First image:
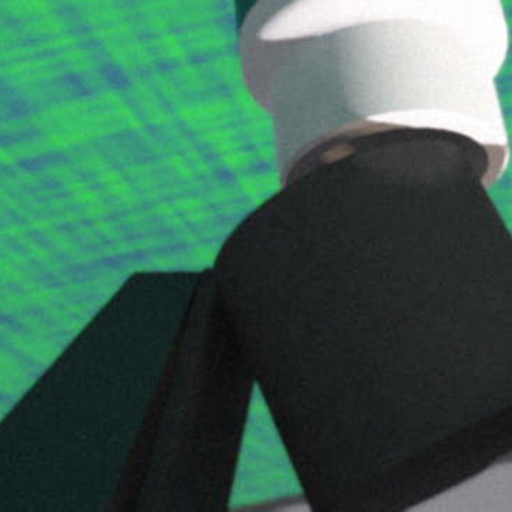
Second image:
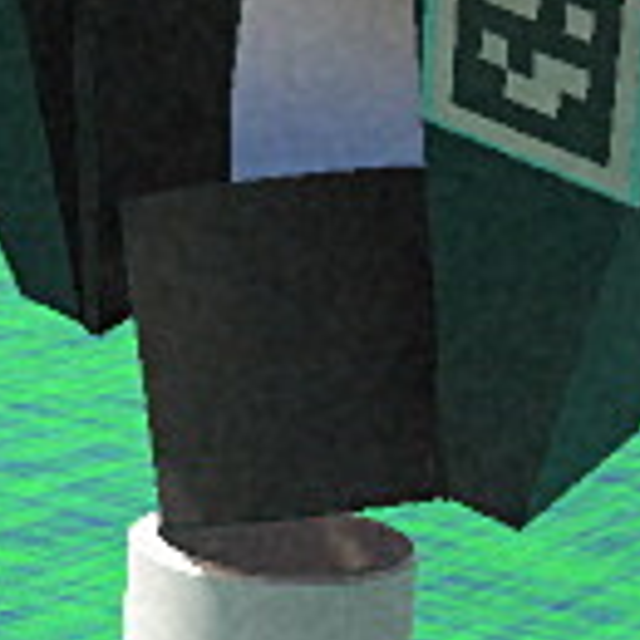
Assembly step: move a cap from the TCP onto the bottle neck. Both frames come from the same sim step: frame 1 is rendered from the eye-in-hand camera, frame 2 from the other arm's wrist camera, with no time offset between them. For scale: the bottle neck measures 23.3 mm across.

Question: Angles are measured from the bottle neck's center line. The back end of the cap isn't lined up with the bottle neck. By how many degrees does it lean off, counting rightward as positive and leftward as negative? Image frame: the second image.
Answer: -11°
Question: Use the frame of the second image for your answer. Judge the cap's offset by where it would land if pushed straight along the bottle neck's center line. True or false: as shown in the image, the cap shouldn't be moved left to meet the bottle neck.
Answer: False
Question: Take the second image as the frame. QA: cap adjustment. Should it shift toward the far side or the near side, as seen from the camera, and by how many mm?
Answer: Far side, 3.7 mm
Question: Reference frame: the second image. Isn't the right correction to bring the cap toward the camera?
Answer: No
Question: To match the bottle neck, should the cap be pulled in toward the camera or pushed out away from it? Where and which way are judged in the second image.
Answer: Pushed out
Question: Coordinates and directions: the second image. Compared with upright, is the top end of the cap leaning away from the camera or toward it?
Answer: away
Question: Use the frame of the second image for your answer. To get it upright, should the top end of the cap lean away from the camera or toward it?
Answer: toward
